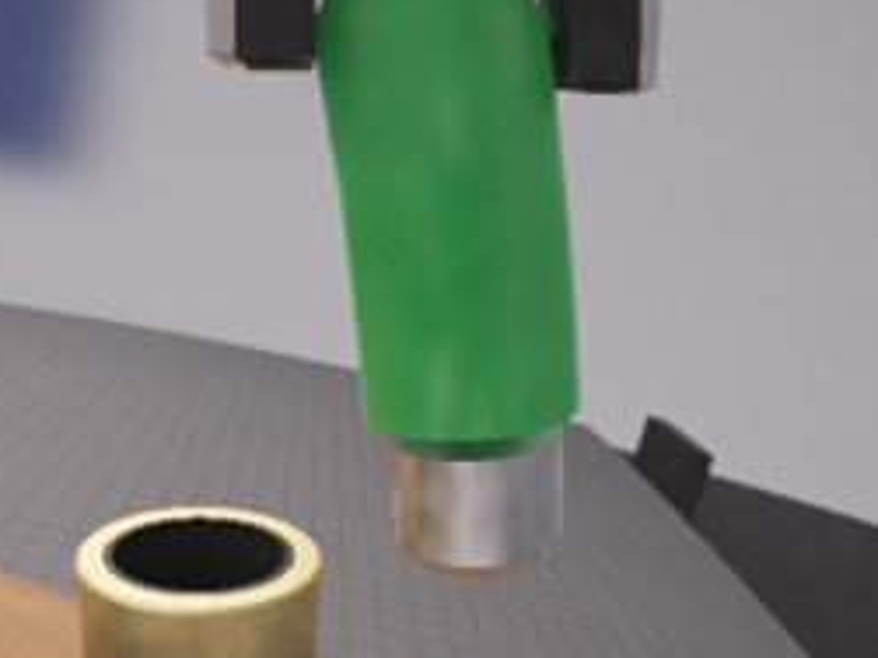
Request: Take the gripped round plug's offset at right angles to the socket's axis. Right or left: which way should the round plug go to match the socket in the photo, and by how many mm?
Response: Left, 26 mm
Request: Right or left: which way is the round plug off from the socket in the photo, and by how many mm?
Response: Right, 26 mm
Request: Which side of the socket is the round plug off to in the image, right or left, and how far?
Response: Right, 26 mm
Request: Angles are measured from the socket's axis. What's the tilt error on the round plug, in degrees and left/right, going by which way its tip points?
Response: 9° right
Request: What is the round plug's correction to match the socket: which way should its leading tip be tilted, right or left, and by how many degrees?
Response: Left, 9 degrees
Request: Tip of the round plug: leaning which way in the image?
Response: Right
